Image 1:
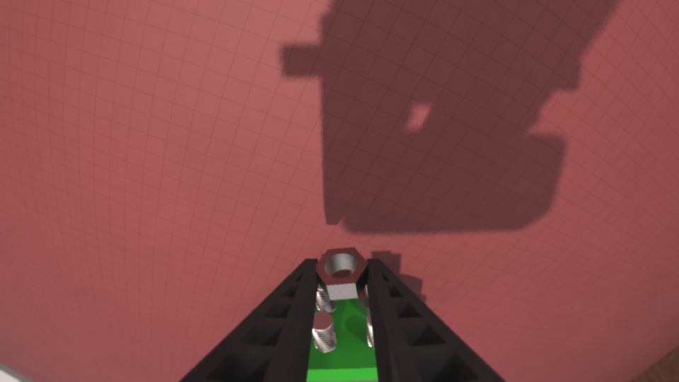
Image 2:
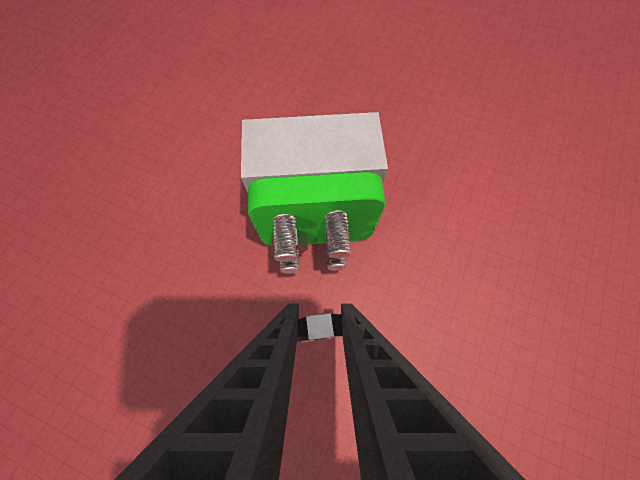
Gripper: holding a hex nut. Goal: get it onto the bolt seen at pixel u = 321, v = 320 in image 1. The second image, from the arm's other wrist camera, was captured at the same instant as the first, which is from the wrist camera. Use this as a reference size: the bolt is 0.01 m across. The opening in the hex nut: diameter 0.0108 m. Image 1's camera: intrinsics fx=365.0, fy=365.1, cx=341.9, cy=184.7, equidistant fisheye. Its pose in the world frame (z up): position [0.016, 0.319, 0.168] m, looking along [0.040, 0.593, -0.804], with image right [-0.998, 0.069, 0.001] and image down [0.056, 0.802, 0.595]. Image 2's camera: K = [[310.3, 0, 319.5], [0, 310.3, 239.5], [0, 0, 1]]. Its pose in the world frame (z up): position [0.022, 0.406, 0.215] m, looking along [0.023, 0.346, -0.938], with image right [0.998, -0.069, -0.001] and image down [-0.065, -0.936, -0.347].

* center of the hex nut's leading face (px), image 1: (344, 281)
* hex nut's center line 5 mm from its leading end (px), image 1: (342, 272)
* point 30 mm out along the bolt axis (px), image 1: (311, 274)
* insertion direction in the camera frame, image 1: [0.07, 0.80, 0.59]
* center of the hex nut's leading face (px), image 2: (318, 317)
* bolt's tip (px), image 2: (340, 255)
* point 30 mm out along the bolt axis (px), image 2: (346, 327)
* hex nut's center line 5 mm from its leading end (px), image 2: (320, 329)
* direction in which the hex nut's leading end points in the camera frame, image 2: [-0.13, -0.93, 0.35]
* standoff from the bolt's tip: 0.025 m
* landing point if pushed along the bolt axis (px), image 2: (314, 257)
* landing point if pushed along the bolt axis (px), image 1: (348, 319)
